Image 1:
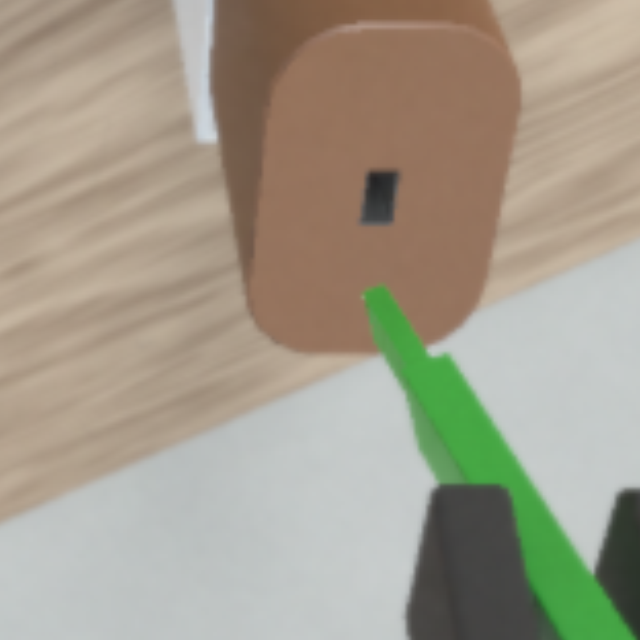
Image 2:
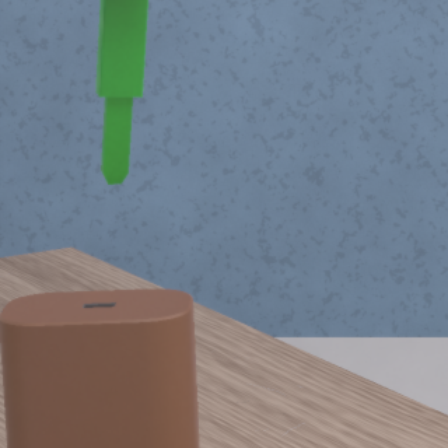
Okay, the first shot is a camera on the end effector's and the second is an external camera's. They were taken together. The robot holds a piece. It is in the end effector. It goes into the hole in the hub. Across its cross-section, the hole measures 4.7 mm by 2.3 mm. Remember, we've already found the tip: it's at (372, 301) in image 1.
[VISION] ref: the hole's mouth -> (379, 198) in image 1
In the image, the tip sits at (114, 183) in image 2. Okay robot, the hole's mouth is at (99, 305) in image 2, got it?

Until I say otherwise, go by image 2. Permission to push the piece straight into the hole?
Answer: Not yet. Tilt the piece's rear end 6° left and 8° away from the camera, pivoting on its tip. Turn it 18° clockwise, as seen from its rear end. Move the piece 3.3 mm left and 3.4 mm toward the camera. Then push it straight in.
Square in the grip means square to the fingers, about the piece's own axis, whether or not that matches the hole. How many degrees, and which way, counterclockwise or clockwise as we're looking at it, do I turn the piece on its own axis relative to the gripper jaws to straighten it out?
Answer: 19 degrees clockwise
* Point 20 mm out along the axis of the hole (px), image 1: (419, 342)
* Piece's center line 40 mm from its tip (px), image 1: (568, 622)
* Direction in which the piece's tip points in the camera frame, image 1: [-0.14, -0.60, 0.79]
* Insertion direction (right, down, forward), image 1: [-0.01, -0.70, 0.72]
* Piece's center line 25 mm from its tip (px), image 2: (122, 31)
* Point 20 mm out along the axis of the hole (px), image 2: (92, 182)
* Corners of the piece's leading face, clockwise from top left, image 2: (106, 182), (120, 182), (121, 184), (108, 184)
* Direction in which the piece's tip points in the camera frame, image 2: [-0.11, 0.95, 0.30]
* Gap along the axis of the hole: 19.0 mm
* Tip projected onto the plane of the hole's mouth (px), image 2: (120, 298)
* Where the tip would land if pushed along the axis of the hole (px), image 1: (337, 165)
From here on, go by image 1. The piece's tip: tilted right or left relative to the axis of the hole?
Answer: Left
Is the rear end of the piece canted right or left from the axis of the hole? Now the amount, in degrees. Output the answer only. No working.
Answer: Right, 9°
